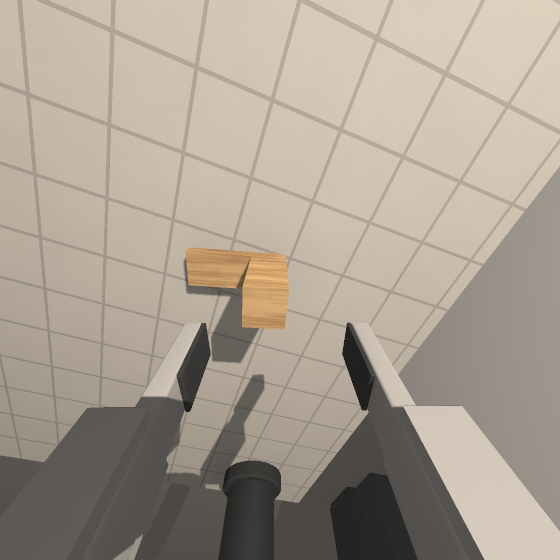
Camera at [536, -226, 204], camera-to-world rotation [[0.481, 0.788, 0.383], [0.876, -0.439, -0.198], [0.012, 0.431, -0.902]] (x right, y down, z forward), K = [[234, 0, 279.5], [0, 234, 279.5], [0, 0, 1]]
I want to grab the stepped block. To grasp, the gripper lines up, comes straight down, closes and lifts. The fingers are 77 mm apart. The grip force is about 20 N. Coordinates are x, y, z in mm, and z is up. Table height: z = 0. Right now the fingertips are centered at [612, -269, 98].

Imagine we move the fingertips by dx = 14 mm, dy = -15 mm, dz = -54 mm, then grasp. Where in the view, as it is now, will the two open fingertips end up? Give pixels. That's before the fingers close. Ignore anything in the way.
[221, 314] and [316, 314]

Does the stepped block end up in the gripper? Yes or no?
Yes

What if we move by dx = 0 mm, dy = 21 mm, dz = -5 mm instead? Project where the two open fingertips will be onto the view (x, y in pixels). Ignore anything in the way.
[240, 318] and [375, 318]

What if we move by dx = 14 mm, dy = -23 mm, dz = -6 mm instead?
[194, 363] and [316, 362]

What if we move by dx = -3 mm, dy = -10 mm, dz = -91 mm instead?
[223, 276] and [307, 276]

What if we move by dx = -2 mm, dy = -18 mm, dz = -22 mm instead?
[193, 325] and [309, 325]

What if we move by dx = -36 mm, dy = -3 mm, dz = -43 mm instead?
[189, 261] and [304, 261]

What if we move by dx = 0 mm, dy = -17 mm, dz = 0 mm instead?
[184, 350] and [317, 349]

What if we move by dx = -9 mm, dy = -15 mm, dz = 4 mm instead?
[175, 343] and [315, 343]

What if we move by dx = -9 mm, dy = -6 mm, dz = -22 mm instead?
[201, 309] and [321, 309]
